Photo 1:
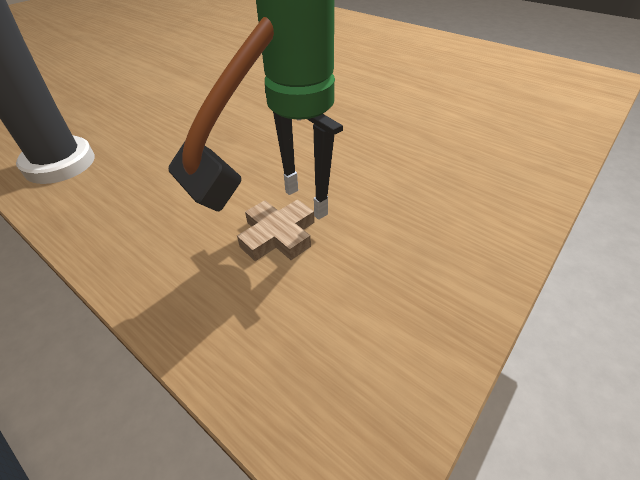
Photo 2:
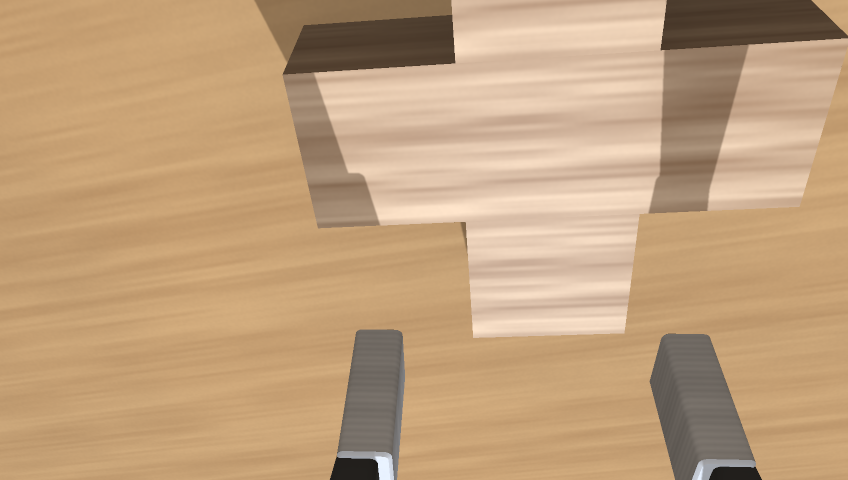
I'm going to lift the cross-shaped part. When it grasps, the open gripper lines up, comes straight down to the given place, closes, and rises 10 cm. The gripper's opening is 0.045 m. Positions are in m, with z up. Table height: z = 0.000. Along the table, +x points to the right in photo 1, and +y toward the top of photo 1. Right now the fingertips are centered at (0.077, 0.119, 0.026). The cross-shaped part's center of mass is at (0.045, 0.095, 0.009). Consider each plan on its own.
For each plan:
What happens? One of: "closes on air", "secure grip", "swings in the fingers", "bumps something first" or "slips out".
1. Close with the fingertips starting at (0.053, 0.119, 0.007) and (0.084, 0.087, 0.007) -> bumps something first
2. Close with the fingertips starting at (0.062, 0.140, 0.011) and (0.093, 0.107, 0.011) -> secure grip
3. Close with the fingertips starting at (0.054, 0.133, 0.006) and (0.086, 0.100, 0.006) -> secure grip
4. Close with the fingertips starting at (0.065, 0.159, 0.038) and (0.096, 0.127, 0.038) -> closes on air
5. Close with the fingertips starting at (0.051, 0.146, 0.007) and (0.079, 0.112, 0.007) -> bumps something first
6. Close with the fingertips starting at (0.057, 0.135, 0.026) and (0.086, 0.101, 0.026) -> closes on air
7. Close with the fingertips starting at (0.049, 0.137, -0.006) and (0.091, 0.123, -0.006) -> bumps something first
